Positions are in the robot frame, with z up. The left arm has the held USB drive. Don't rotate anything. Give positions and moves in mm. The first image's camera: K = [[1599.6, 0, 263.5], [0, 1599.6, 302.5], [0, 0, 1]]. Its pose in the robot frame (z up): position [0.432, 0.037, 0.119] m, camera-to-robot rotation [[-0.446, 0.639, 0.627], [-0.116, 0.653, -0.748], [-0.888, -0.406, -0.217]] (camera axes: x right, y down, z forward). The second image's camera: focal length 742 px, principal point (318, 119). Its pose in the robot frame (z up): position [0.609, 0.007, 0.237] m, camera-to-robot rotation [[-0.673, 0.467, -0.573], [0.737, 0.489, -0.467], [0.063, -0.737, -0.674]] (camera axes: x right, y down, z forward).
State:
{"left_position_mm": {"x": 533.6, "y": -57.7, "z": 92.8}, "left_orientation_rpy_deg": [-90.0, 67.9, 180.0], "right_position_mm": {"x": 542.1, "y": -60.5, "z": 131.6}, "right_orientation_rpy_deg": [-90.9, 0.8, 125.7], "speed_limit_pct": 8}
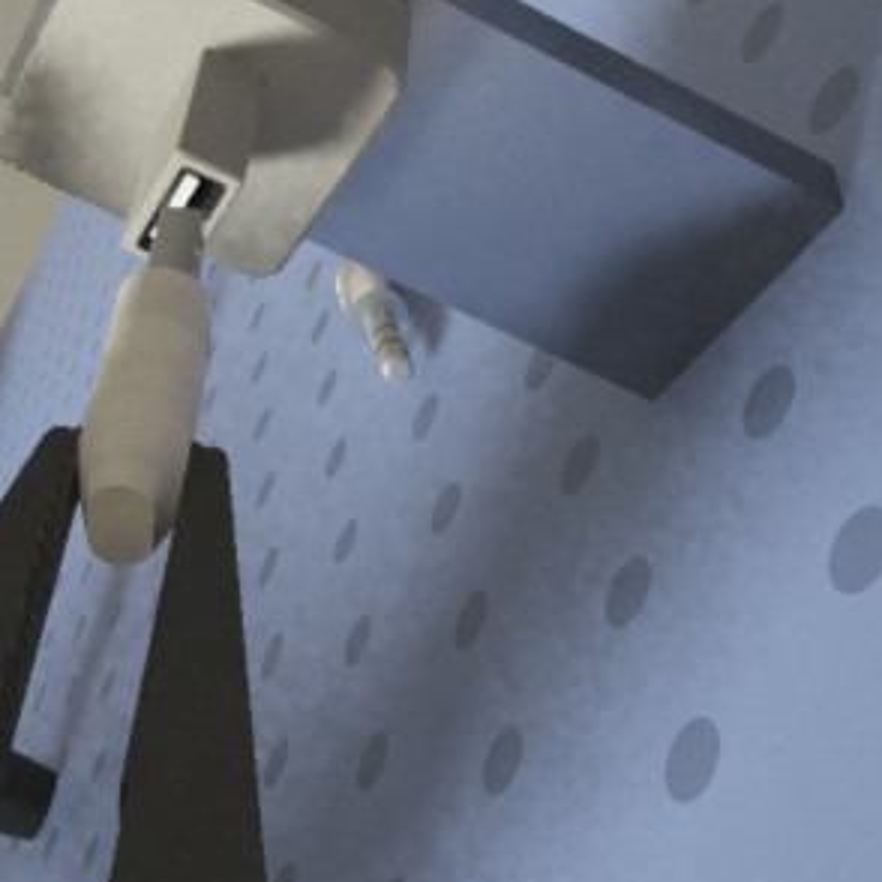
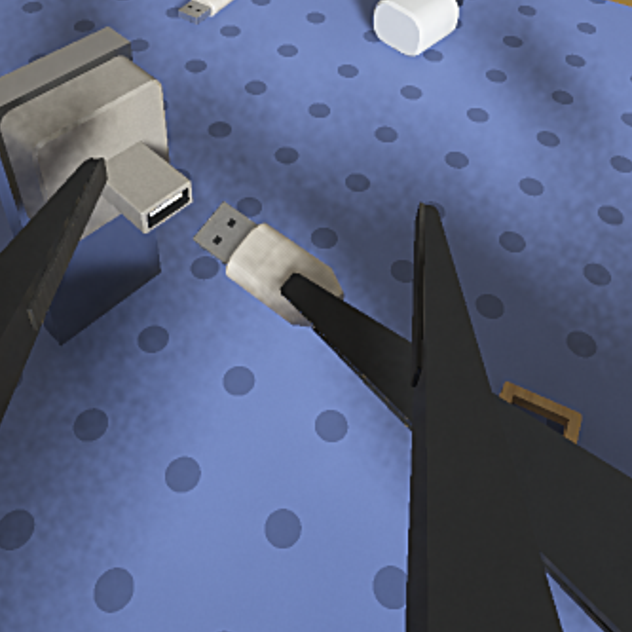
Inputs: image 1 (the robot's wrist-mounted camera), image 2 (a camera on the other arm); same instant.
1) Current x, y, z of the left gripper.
{"x": 533.6, "y": -57.7, "z": 92.8}
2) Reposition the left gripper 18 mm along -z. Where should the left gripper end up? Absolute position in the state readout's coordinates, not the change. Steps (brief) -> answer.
Now at {"x": 533.6, "y": -57.7, "z": 92.8}
Move by {"x": 0.0, "y": 0.0, "z": -18.0}
x: 533.6 + 0.0 = 533.6
y: -57.7 + 0.0 = -57.7
z: 92.8 - 18.0 = 74.8
So: {"x": 533.6, "y": -57.7, "z": 74.8}
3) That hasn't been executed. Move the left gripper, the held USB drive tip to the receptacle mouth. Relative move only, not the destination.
{"x": 4.2, "y": -10.9, "z": 0.0}
